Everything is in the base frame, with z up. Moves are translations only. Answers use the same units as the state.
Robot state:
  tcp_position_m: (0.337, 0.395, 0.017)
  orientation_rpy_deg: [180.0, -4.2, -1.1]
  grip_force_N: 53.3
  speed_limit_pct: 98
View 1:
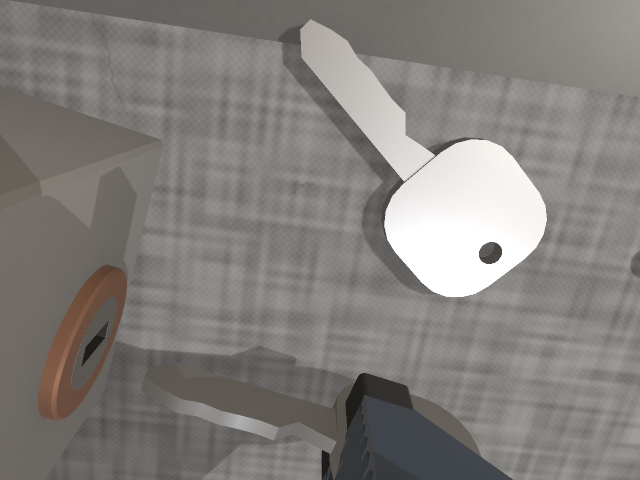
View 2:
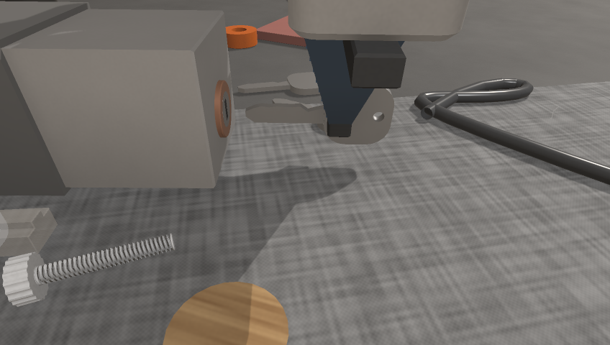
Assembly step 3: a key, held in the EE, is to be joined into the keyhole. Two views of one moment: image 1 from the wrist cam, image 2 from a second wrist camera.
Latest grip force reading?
53.3 N
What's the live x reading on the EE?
0.337
